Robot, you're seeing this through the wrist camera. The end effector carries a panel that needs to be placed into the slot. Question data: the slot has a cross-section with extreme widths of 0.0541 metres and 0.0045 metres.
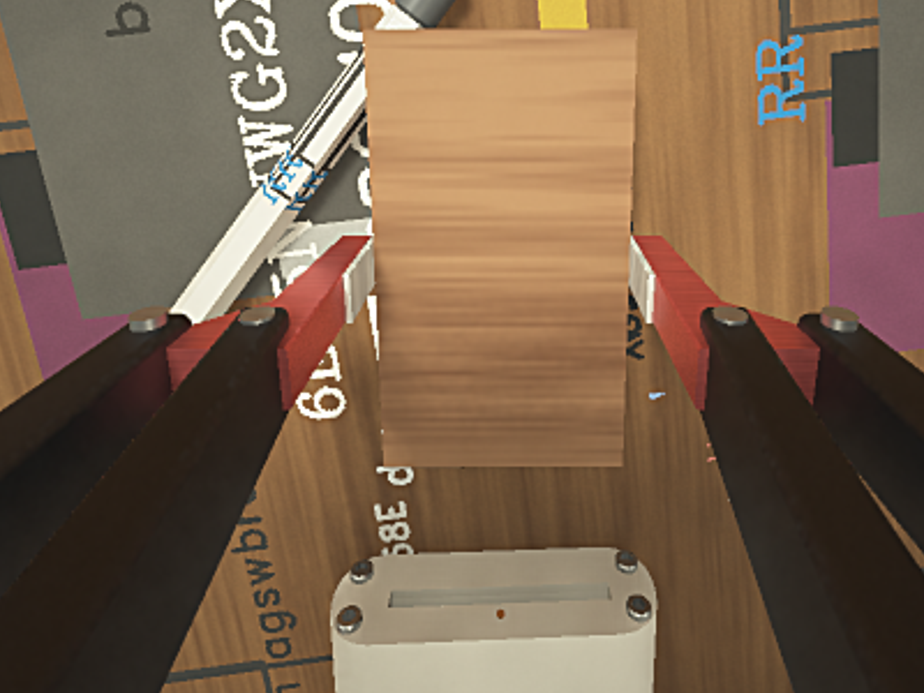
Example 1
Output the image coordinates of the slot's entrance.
(500, 594)
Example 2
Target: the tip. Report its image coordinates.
(503, 463)
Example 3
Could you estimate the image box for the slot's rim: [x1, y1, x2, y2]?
[387, 582, 611, 607]
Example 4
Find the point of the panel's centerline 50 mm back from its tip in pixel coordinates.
(501, 247)
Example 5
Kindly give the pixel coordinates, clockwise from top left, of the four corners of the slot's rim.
(391, 590), (608, 582), (611, 599), (387, 607)
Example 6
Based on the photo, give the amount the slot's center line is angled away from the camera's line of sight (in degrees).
43 deg
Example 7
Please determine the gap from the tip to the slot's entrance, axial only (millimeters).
40.9 mm
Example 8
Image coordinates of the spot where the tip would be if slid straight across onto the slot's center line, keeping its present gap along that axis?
(499, 444)
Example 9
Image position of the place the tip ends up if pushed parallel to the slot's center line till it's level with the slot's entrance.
(504, 619)
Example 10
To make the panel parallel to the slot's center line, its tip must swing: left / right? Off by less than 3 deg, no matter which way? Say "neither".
neither
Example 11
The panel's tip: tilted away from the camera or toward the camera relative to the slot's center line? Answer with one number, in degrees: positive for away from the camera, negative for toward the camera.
0
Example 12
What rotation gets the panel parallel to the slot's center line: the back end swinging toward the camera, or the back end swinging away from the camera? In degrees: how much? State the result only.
0 deg
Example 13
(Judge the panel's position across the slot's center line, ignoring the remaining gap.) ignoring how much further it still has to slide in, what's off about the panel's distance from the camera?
it's too close
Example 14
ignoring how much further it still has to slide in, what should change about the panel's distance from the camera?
make it farther
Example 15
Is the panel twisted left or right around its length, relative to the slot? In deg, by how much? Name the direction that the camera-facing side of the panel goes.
left, 2 deg
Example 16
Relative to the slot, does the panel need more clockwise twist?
No.
